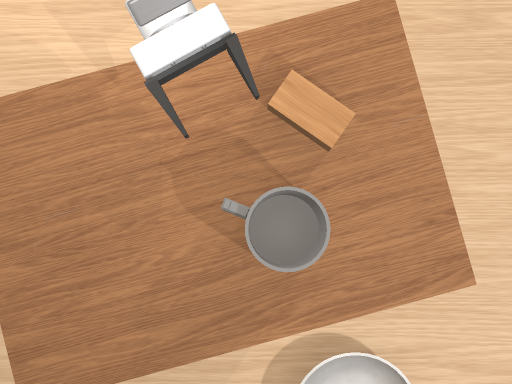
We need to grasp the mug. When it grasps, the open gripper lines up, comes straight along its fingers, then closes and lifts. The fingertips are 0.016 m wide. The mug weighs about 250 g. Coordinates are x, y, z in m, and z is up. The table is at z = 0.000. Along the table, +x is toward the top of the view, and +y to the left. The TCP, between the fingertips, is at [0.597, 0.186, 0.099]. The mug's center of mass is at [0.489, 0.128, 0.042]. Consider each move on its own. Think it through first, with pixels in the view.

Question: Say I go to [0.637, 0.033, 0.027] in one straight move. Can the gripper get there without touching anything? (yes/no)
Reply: Path of the gripper's tip: [222, 117] to [367, 90]
Height above the table: 0.099 m to 0.027 m
After 0.109 m, a finger hits the block at [271, 98].
Answer: no

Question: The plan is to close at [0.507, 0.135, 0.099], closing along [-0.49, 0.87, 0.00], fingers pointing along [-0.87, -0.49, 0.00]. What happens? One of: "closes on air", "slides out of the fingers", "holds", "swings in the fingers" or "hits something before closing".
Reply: Open fingertips: [240, 228] and [307, 190]
Their height above the table: 0.099 m
Way in: a finger hits the mug at [225, 201].
Answer: hits something before closing

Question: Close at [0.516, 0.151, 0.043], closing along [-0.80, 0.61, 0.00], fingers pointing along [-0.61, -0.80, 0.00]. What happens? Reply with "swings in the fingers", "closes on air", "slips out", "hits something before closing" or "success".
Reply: Open fingertips: [236, 231] and [280, 173]
Their height above the table: 0.043 m
Way in: clear.
The fingers overlap it by 0.029 m from their tips.
Width at the pads: 0.012 m
Once gripped, the pads press on it head-on.
Weight: about 250 g
Center of mass: [280, 227]
The pads can hold that.
Answer: success

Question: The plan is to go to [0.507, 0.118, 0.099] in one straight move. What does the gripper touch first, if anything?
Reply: Path of the gripper's tip: [222, 117] to [291, 209]
Height above the table: 0.099 m to 0.099 m
After 0.089 m, a finger hits the mug at [234, 203].
Answer: The mug

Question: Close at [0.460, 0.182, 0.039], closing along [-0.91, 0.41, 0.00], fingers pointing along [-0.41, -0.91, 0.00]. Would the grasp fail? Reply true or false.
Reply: Open fingertips: [213, 288] and [243, 222]
Their height above the table: 0.039 m
Way in: a finger hits the mug at [222, 209].
Answer: true
